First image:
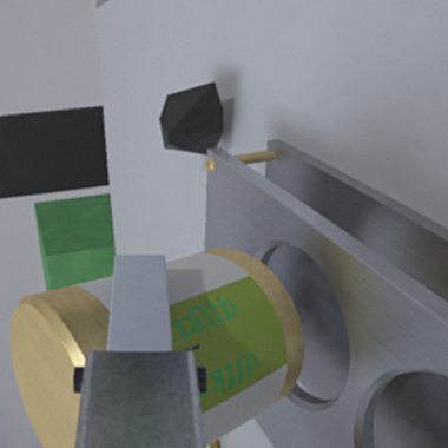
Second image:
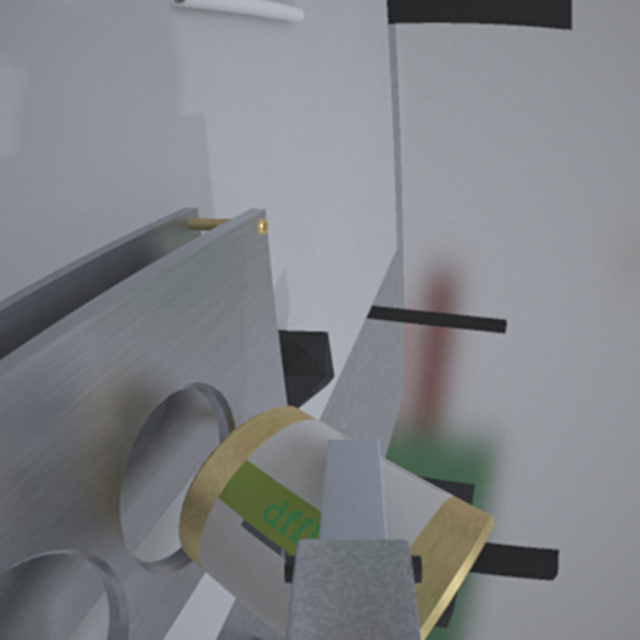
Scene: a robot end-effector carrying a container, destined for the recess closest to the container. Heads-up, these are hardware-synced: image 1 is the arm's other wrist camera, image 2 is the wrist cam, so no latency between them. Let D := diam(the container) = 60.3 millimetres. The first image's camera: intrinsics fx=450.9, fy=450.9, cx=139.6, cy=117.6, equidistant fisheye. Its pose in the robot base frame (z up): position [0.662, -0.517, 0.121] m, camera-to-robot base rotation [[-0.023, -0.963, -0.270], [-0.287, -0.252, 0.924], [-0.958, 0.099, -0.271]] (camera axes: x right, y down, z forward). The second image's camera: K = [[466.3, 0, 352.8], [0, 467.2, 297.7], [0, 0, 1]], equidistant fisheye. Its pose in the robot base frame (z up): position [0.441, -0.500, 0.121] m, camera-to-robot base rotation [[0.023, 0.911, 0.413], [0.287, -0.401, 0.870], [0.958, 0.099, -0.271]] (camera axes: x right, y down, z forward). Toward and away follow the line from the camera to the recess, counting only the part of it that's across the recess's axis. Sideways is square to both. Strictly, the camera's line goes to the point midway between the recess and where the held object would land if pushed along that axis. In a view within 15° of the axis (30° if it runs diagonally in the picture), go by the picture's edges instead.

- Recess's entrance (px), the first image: [290, 327]
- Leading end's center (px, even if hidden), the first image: [237, 328]
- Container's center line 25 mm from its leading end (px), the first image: [183, 352]
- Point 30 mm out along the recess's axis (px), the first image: [215, 352]
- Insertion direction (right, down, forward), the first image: [0.96, -0.10, 0.27]
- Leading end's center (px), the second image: [246, 484]
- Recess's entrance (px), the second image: [187, 481]
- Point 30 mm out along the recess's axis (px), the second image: [270, 506]
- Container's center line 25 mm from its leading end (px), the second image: [307, 528]
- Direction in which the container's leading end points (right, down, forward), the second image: [-0.81, -0.35, 0.46]
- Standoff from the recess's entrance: 18.4 mm
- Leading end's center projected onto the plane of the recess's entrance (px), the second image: [199, 470]
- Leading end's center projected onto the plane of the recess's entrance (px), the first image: [281, 314]
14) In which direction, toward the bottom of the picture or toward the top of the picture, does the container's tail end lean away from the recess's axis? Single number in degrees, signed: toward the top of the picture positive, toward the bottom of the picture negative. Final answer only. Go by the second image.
-20
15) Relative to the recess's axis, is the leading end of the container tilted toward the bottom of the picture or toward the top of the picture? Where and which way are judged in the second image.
Up
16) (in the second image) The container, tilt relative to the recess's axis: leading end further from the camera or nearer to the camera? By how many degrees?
4° further
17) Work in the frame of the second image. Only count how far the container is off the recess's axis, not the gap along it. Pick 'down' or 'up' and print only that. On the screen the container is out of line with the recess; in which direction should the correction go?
down
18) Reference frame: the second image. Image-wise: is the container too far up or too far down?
Too far up
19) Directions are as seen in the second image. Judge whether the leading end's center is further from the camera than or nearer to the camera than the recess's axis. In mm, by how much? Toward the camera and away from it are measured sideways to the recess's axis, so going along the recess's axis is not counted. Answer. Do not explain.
5.2 mm further
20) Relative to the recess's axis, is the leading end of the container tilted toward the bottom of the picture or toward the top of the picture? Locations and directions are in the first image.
Up
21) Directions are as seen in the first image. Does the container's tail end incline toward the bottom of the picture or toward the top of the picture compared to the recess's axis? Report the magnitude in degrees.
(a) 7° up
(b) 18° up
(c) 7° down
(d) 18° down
c
